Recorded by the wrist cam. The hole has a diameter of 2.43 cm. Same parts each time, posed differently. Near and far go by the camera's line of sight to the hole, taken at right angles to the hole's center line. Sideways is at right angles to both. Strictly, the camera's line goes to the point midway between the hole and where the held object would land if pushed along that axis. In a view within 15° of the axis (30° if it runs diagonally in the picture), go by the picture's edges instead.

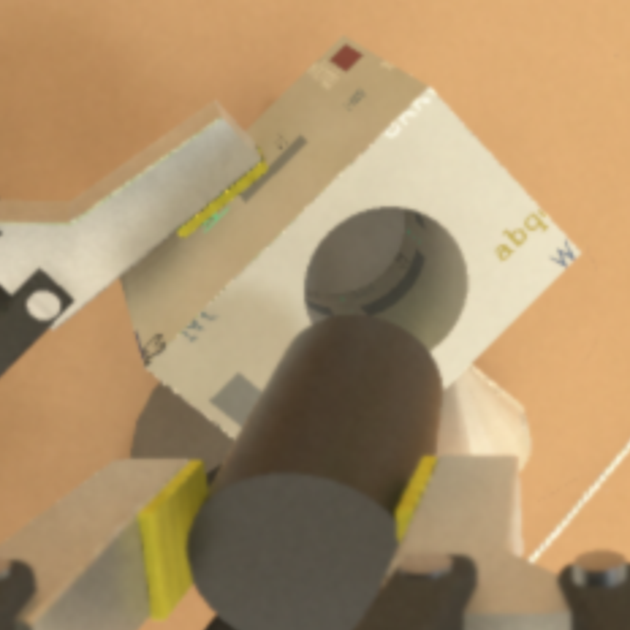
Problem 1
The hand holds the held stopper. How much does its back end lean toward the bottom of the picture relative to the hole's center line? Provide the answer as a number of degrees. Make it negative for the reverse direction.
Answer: 10
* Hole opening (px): (388, 288)
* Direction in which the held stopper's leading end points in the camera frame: [-0.01, -0.55, 0.84]
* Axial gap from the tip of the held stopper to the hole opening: 21 mm

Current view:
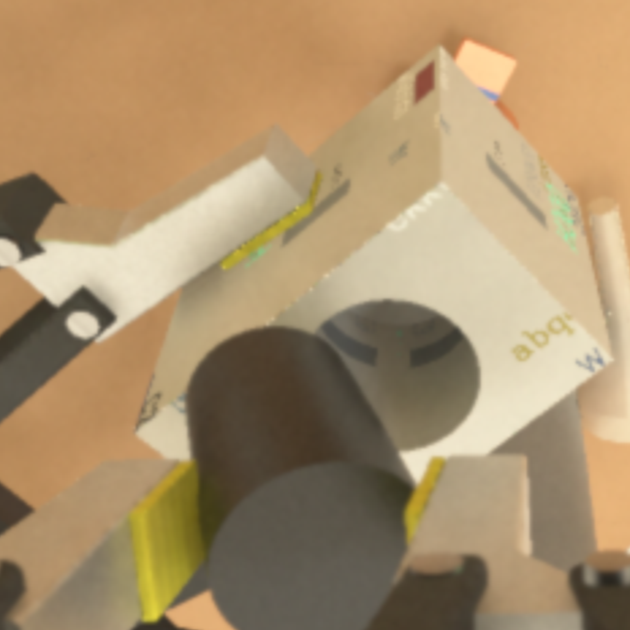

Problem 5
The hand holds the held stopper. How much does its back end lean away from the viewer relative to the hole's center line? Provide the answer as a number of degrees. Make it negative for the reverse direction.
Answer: -5
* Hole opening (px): (391, 378)
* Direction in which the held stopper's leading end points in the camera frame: [-0.39, -0.48, 0.79]
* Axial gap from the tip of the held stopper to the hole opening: 4 mm

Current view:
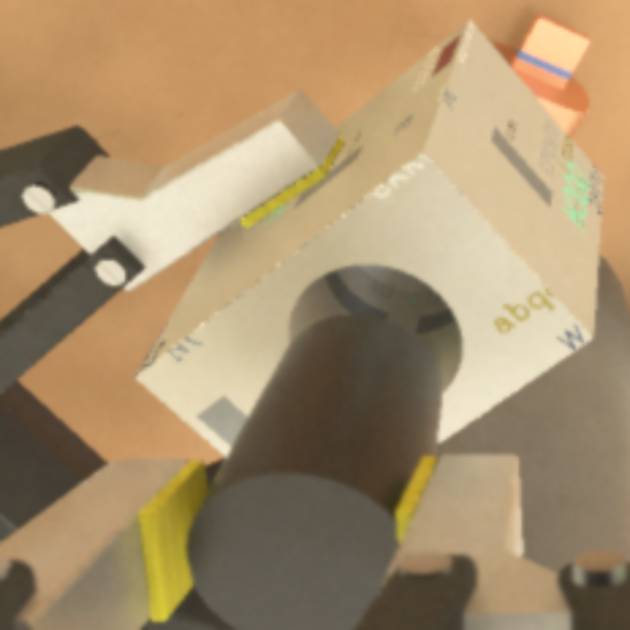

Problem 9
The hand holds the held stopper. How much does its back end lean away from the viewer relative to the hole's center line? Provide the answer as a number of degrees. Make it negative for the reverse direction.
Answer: 0
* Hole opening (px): (376, 342)
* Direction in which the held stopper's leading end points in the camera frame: [-0.01, -0.55, 0.84]
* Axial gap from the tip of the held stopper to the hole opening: 12 mm

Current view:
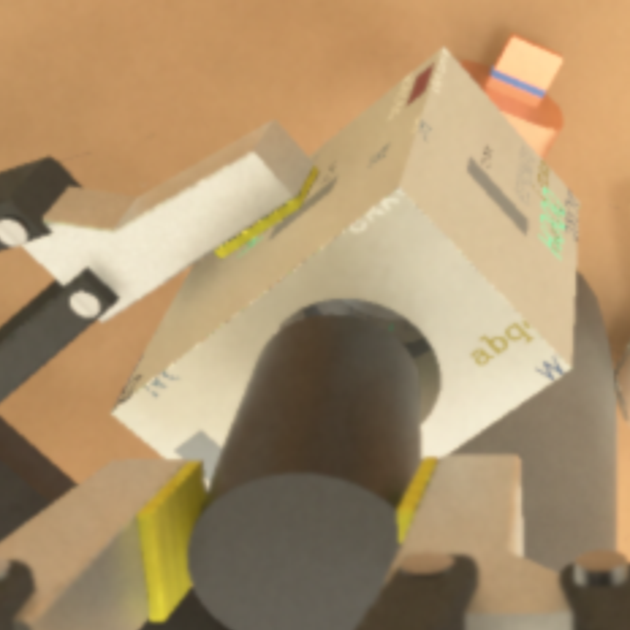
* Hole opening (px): (353, 375)
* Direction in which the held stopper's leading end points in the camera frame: [-0.10, -0.55, 0.83]
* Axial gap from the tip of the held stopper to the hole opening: 9 mm

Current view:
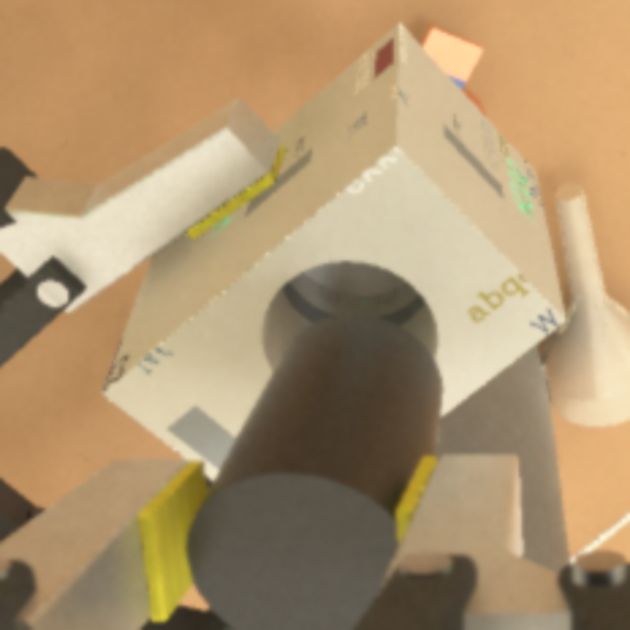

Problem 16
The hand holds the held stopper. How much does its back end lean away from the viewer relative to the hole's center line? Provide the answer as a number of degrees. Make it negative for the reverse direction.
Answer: 2
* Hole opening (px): (351, 339)
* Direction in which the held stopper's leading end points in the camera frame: [-0.01, -0.55, 0.84]
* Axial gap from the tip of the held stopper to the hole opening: 13 mm

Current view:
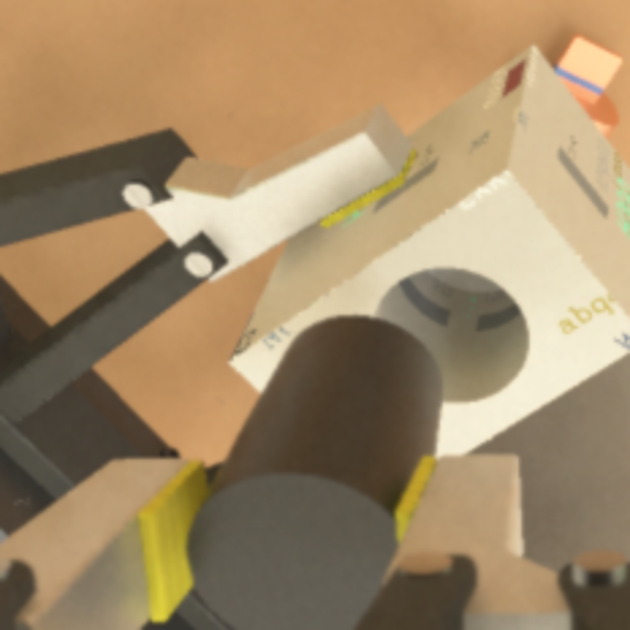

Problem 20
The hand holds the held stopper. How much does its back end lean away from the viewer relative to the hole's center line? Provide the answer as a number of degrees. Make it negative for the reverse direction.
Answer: 0
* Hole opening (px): (451, 337)
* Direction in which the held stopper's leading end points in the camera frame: [-0.01, -0.55, 0.84]
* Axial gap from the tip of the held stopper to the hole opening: 29 mm

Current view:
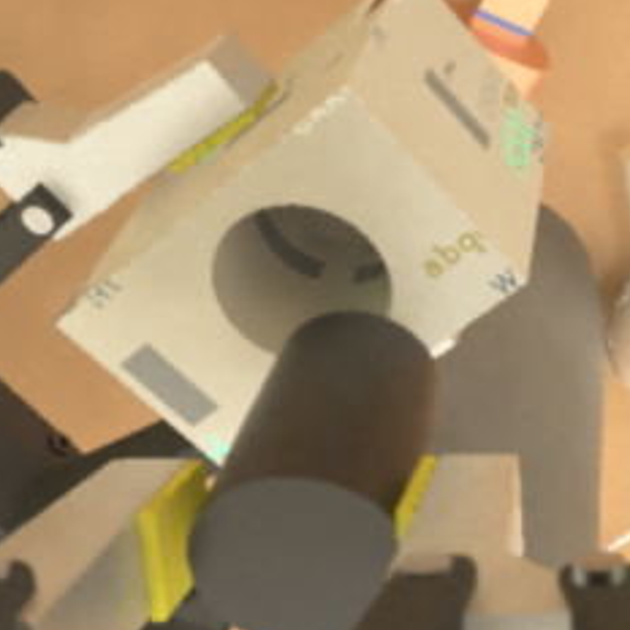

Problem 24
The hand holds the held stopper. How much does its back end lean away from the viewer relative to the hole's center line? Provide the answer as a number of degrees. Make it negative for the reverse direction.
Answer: 1
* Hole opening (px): (302, 286)
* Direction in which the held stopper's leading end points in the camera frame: [-0.02, -0.57, 0.82]
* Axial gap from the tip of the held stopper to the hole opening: 11 mm
